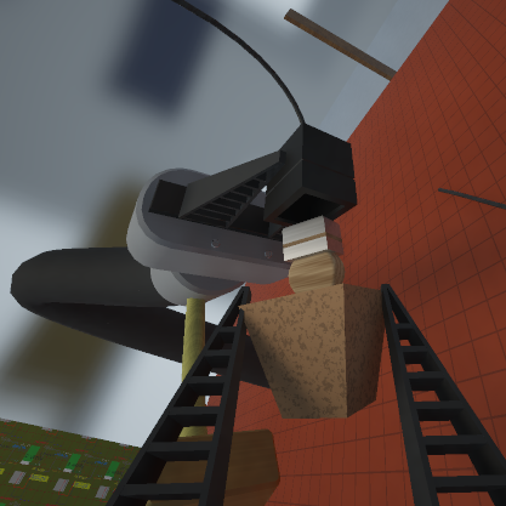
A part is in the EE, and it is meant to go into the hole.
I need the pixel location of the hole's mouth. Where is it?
[308, 213]
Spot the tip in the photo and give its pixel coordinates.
[310, 225]
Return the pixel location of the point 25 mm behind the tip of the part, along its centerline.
[317, 285]
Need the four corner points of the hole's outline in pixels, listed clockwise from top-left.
[277, 219], [305, 195], [341, 206], [310, 227]
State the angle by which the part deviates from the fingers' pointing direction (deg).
22
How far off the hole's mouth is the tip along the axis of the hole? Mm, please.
2.0 mm
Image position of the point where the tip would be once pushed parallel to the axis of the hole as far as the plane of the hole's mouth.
[310, 221]
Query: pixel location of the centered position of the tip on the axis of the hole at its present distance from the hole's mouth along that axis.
[308, 217]
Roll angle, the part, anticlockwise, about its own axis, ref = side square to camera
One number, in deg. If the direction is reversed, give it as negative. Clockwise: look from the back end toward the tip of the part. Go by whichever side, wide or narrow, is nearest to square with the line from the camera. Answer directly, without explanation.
30
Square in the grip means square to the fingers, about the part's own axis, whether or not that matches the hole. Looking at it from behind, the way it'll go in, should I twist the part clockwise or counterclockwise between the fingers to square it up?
clockwise
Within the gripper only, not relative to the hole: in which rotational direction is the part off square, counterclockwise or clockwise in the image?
Counterclockwise
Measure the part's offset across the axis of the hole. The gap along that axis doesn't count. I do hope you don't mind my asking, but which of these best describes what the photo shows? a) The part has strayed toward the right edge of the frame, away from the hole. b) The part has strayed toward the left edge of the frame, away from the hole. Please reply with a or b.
a
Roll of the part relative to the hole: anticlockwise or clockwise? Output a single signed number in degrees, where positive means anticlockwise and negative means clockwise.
-25
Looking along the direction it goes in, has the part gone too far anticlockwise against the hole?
No
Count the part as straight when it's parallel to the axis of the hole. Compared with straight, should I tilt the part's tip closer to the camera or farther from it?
Farther from the camera.
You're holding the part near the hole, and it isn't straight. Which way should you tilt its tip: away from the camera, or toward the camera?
away
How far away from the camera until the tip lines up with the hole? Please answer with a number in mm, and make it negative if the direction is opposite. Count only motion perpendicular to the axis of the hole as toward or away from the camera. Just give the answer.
-8.2
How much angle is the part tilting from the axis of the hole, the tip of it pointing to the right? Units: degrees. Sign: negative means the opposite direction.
-6
